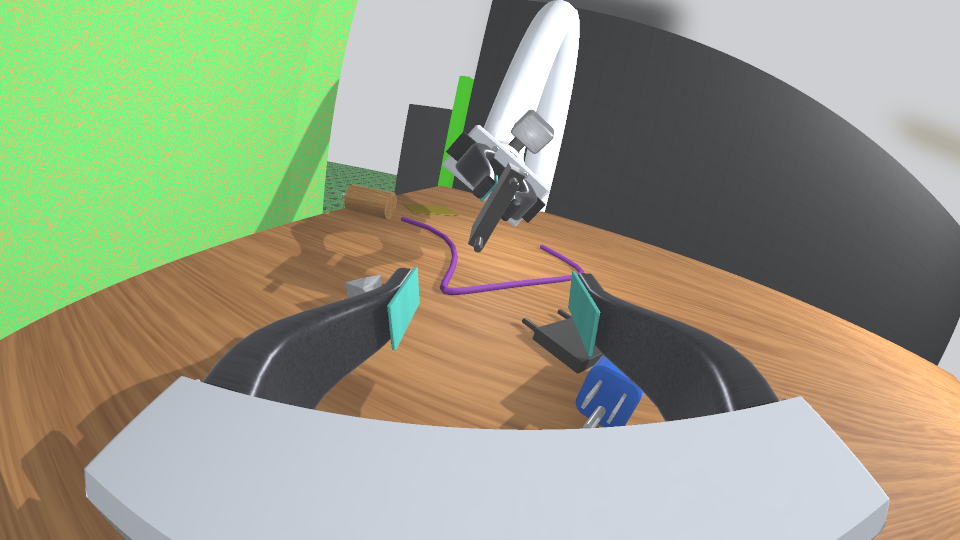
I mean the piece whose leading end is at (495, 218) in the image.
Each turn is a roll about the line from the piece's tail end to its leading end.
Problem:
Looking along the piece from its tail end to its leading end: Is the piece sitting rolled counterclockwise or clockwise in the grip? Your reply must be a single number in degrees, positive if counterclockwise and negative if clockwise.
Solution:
-13
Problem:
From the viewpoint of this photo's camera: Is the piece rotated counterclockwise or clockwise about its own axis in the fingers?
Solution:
counterclockwise
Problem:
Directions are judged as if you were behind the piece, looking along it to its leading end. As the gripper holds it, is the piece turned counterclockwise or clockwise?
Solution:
clockwise
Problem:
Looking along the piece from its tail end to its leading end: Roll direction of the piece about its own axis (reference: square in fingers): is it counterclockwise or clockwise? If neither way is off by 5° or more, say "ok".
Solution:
clockwise
